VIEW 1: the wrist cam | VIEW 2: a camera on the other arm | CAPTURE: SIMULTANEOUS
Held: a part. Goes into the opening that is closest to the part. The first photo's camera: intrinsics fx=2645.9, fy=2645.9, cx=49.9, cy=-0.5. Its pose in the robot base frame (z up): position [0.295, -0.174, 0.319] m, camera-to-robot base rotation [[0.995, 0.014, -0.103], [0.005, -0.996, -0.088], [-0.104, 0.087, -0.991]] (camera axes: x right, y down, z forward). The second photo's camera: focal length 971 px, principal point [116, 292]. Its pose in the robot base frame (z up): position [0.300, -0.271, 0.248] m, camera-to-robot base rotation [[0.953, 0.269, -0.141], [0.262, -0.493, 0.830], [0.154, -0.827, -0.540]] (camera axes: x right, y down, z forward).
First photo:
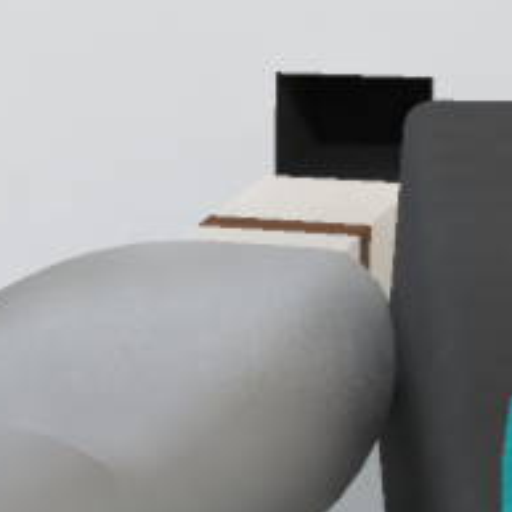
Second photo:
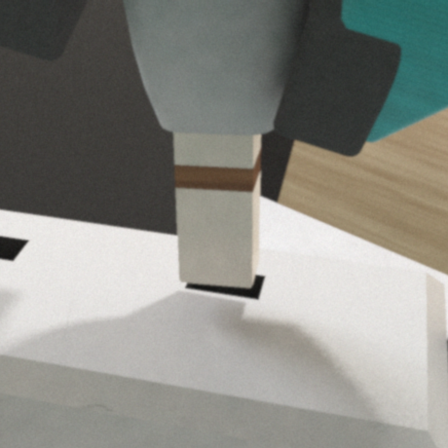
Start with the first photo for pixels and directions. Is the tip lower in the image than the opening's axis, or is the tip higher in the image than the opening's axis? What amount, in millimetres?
4.0 mm lower

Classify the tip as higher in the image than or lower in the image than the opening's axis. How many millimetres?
4.0 mm lower

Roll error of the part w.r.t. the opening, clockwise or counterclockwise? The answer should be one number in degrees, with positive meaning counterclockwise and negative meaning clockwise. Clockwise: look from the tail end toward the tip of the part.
0

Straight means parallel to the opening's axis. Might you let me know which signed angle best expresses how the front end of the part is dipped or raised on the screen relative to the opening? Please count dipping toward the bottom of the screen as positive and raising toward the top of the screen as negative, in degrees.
-3°

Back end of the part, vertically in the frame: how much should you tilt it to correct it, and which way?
3°, up

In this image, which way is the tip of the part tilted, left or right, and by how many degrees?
Right, 5 degrees

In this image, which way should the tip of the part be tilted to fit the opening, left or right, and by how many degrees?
Left, 5 degrees

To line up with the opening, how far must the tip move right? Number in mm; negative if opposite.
+0.2

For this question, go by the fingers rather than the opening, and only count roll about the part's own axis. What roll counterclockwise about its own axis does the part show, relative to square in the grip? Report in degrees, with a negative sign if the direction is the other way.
0
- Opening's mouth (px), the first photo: [353, 128]
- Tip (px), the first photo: [339, 227]
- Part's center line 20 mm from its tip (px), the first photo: [223, 333]
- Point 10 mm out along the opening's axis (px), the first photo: [322, 156]
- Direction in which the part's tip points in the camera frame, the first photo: [0.32, -0.12, 0.94]
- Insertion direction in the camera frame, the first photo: [0.24, -0.07, 0.97]
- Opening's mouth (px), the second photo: [225, 282]
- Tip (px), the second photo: [219, 273]
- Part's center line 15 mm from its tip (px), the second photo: [217, 119]
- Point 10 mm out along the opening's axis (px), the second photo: [234, 187]
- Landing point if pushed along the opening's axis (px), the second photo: [217, 302]
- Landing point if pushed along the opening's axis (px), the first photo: [348, 217]

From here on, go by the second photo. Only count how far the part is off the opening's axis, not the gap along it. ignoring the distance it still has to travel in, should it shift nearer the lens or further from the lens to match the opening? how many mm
further from the lens, 4.0 mm
